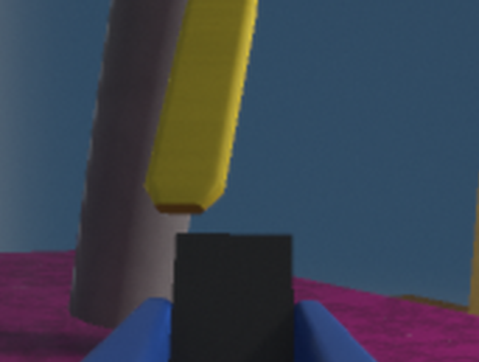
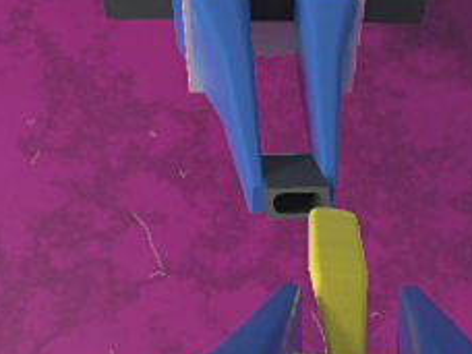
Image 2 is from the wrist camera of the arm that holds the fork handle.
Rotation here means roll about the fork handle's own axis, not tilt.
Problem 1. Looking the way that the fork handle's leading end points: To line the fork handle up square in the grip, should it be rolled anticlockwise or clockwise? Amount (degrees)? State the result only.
anticlockwise, 8°
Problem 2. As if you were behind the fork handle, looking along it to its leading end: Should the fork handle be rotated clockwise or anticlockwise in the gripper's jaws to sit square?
anticlockwise
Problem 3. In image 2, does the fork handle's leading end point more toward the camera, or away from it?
away
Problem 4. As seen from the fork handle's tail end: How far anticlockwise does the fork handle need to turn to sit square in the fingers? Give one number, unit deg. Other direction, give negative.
8
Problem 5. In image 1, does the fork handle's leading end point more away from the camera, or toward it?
toward
